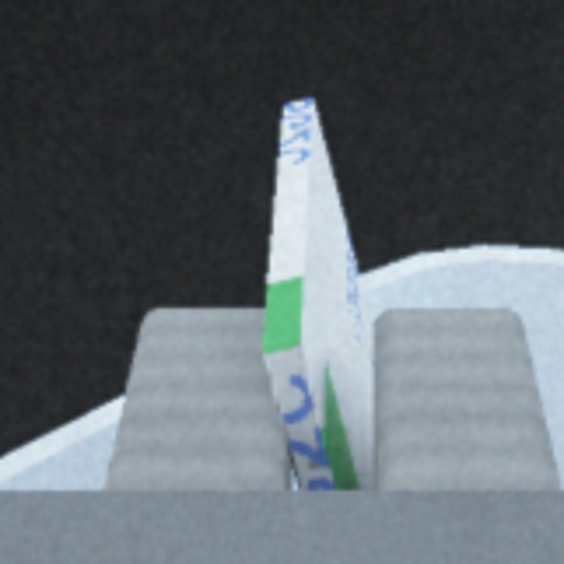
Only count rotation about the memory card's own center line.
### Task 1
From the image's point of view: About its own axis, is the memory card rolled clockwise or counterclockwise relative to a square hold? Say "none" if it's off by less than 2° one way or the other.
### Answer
Counterclockwise
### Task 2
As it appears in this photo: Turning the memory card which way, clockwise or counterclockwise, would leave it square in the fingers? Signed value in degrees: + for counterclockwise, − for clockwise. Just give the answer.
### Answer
-14.5
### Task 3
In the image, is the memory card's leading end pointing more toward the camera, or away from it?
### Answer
Away
